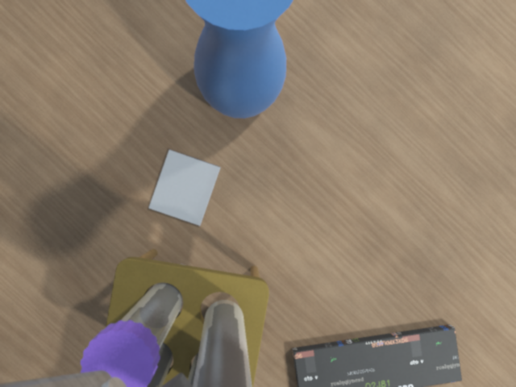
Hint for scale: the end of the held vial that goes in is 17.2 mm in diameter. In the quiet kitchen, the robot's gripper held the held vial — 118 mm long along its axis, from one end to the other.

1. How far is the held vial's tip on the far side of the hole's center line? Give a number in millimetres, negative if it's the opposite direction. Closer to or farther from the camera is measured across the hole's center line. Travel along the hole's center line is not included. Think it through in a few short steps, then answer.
Tip at (224, 318), hole at (219, 312)
Gap along the axis ≈ 6.3 mm
Pushed straight in, it lands at (224, 313)
Its miss has a component of 0.8 px away from the camera
Scale that way ≈ 2.15 px/mm
Offset = 0.8 / 2.15 = 0.4 mm
Answer: 0.4

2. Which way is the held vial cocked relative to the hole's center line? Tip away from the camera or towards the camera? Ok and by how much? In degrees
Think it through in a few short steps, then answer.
Tip at (224, 318)
50 mm back along its center line: (222, 370)
If it were straight, that would be at (217, 368)
The difference has a component of 0.8 px away from the camera
At about 3.14 px/mm, that's 0.8 / 3.14 = 0.3 mm
Its back end leans asin(0.3 / 50) = 0° that way
Answer: 0°

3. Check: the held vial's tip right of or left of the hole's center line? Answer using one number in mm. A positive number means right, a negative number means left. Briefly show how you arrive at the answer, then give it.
Tip at (224, 318), hole at (219, 312)
Gap along the axis ≈ 6.3 mm
Pushed straight in, it lands at (224, 313)
Its miss has a component of 5.3 px right
Scale that way ≈ 2.15 px/mm
Offset = 5.3 / 2.15 = 2.5 mm
Answer: 2.5
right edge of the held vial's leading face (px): (241, 320)
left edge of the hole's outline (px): (199, 309)
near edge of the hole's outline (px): (223, 292)
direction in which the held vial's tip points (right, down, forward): [-0.07, 0.00, 1.00]
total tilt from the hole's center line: 2°
